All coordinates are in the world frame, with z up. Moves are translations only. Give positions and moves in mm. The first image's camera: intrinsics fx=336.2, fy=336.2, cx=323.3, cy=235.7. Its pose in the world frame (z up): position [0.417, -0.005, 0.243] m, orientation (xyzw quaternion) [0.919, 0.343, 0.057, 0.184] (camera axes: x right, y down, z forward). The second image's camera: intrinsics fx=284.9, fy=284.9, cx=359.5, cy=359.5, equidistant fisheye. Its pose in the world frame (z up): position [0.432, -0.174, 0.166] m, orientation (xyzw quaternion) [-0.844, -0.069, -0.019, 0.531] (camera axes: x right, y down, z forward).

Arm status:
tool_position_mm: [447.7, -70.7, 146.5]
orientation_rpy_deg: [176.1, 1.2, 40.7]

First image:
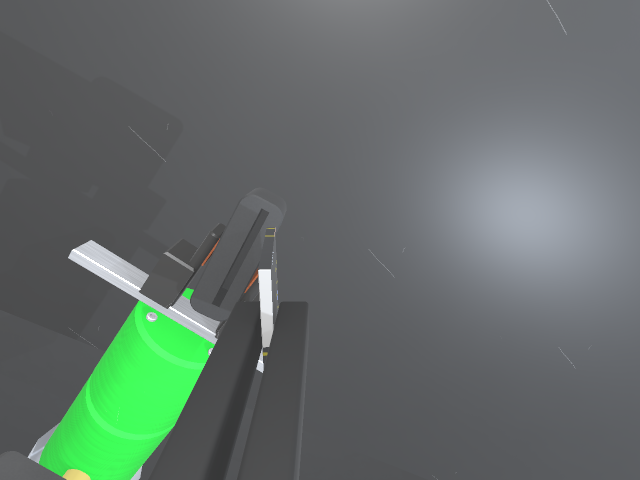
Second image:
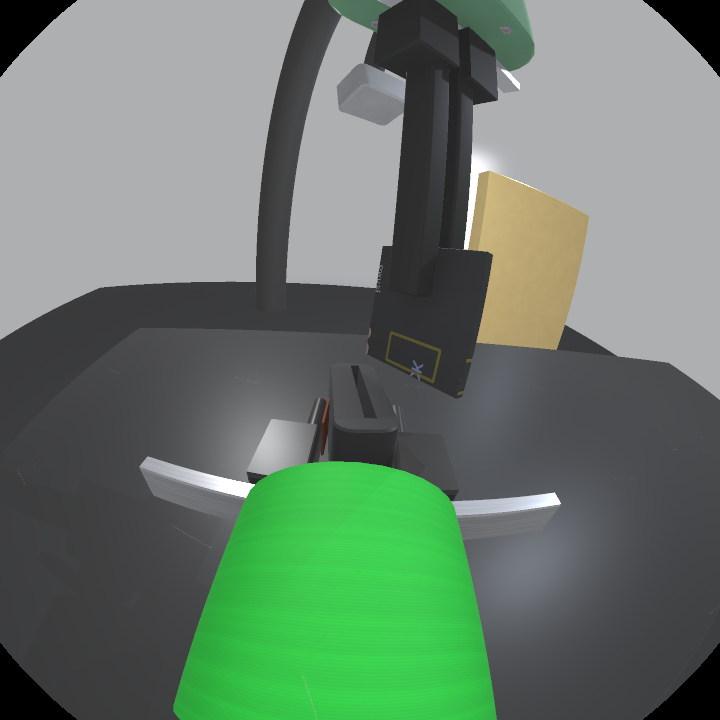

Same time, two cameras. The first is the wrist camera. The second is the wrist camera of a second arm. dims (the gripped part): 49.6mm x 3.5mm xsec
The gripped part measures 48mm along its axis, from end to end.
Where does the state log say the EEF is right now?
[447.7, -70.7, 146.5]
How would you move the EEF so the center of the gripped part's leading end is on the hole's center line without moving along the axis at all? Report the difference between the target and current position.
[-17.2, -3.1, -0.3]
